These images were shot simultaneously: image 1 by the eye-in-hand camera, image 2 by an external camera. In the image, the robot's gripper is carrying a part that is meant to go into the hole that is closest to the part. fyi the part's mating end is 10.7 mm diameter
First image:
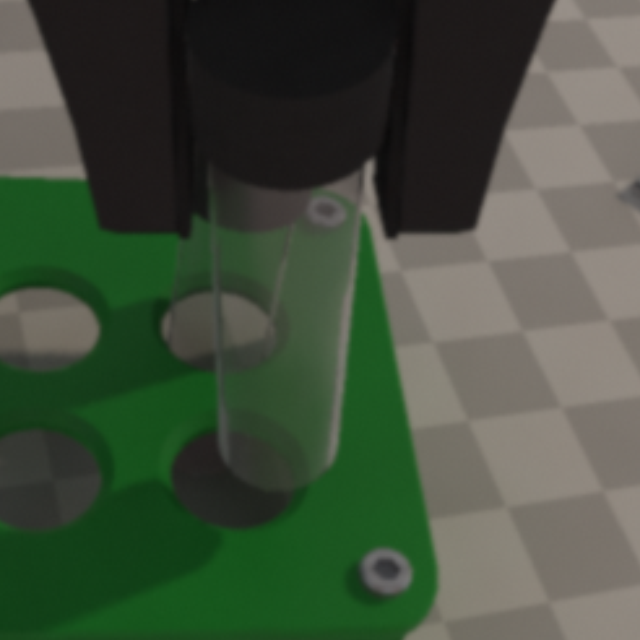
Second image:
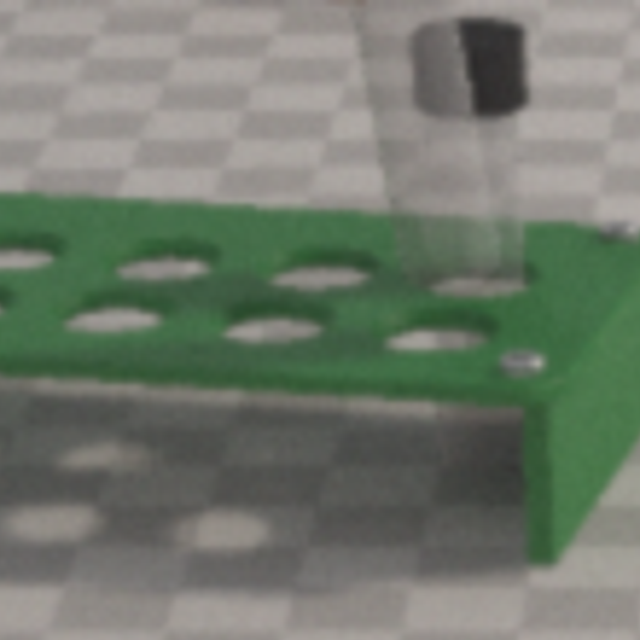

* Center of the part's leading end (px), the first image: (278, 444)
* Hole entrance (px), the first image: (234, 468)
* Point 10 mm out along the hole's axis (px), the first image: (247, 405)
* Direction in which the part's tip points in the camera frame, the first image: [0.00, 0.57, 0.82]
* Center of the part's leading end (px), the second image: (453, 272)
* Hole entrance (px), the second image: (435, 328)
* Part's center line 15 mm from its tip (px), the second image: (427, 139)
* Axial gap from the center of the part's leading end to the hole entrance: 7.2 mm
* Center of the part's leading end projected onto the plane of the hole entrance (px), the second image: (455, 337)
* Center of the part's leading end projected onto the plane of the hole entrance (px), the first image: (267, 488)
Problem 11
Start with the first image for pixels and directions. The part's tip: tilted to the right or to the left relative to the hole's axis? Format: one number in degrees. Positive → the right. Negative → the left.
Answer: 6
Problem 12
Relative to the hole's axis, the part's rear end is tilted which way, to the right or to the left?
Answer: Left
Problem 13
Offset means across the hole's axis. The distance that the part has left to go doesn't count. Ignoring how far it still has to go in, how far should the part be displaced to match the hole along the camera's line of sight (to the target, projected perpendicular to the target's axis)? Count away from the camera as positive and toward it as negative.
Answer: +1.5 mm
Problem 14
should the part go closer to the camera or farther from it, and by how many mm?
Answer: farther from the camera, 1.5 mm
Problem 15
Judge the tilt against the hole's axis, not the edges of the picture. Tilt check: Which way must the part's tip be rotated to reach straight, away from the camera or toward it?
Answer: The tip must be rotated 6° toward the camera.
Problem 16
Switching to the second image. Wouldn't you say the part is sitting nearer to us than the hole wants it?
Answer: Yes
